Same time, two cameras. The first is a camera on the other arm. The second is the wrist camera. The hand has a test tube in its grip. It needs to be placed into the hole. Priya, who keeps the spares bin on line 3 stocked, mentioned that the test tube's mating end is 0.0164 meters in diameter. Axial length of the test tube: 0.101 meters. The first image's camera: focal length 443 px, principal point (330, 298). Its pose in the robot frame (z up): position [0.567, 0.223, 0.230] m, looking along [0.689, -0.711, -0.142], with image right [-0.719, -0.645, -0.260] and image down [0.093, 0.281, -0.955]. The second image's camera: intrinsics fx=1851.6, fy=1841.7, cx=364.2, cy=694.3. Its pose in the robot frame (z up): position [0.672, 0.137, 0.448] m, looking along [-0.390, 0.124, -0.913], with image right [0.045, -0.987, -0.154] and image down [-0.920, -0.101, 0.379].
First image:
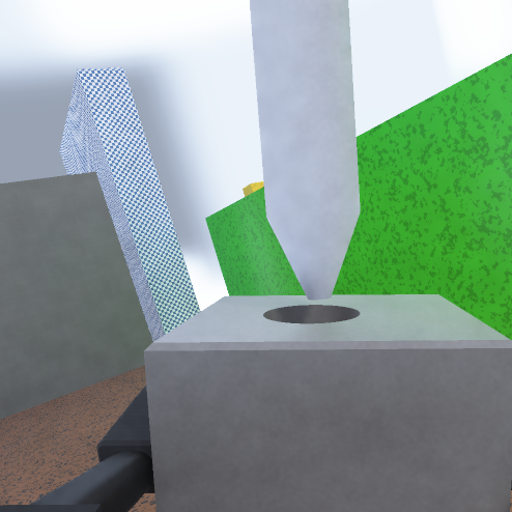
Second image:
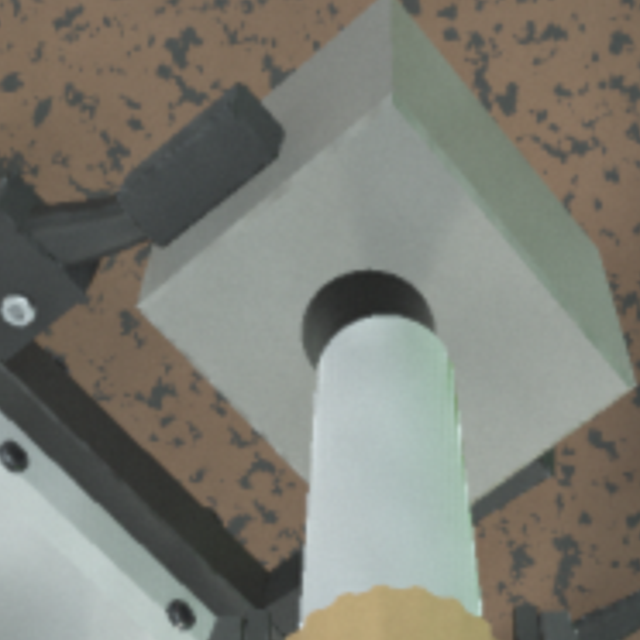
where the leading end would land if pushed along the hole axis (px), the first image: (319, 311)
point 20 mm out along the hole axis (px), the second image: (368, 401)
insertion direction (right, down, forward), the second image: [0.00, -0.56, 0.83]
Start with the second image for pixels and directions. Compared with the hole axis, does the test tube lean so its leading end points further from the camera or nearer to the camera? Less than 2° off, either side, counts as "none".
further
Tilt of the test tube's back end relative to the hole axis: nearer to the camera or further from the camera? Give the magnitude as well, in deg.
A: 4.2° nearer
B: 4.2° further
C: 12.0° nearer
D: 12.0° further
A
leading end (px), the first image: (319, 298)
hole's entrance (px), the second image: (368, 333)
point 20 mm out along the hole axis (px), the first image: (310, 196)
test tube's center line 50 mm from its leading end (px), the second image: (388, 504)
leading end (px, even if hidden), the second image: (384, 340)
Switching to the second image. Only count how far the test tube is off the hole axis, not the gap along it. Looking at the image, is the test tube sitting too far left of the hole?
No
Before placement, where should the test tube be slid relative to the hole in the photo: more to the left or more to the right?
It should be slid more to the left.
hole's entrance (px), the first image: (311, 313)
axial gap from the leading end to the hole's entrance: 0.24 cm
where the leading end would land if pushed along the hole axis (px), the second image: (384, 333)
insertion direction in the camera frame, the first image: [0.01, 0.99, 0.16]
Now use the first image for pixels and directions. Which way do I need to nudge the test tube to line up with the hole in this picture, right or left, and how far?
Left, 1.3 mm
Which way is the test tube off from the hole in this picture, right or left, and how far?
Right, 1.3 mm
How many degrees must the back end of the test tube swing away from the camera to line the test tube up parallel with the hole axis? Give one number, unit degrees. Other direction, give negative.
-2.8
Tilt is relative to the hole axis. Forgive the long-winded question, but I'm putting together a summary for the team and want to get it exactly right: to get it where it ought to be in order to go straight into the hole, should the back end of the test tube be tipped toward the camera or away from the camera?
Toward
